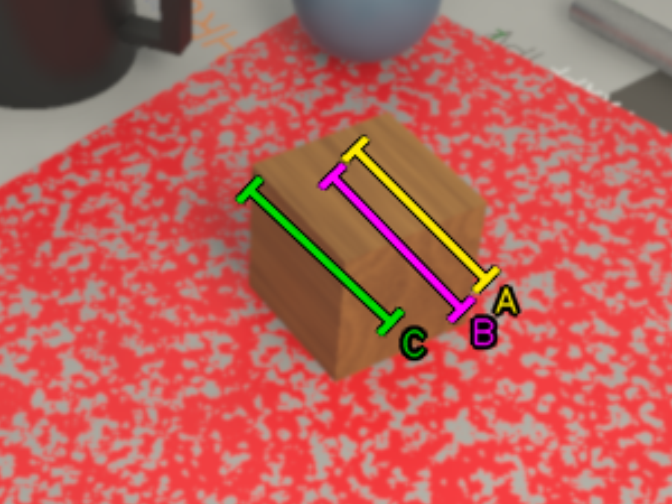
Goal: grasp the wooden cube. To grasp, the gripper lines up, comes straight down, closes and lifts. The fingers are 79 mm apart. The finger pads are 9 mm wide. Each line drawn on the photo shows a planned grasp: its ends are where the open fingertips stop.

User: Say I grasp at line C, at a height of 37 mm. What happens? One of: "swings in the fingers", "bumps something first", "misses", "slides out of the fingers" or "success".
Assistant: success
